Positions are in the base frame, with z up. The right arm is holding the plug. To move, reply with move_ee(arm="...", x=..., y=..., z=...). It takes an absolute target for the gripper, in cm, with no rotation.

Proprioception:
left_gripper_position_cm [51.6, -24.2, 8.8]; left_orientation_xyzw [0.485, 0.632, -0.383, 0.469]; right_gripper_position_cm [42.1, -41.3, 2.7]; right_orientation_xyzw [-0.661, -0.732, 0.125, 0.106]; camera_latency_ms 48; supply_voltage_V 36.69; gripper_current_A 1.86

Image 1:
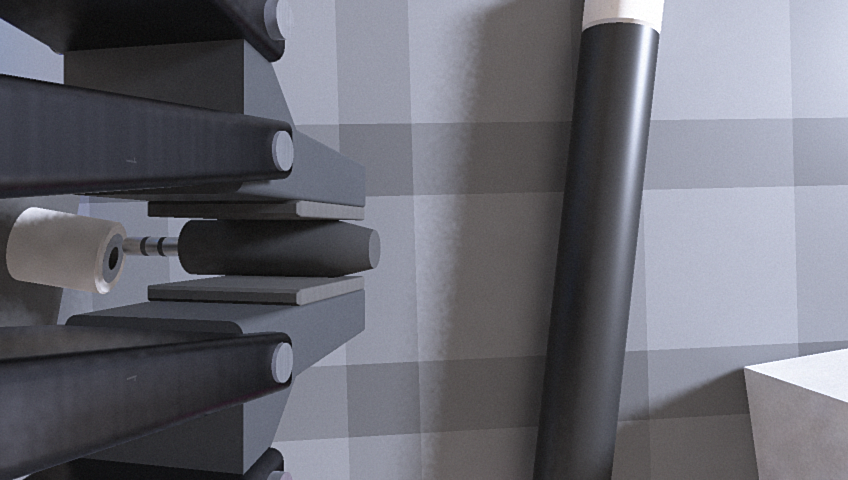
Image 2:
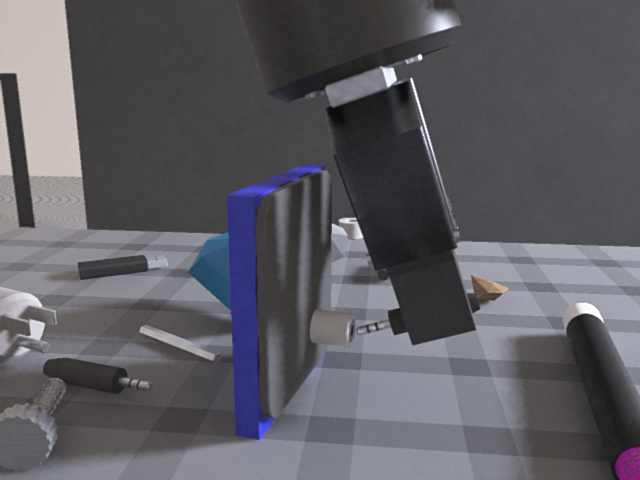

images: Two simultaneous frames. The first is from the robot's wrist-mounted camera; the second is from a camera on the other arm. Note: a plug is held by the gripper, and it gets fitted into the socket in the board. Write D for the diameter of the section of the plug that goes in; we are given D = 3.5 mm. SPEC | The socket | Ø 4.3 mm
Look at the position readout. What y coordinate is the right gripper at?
-41.3 cm
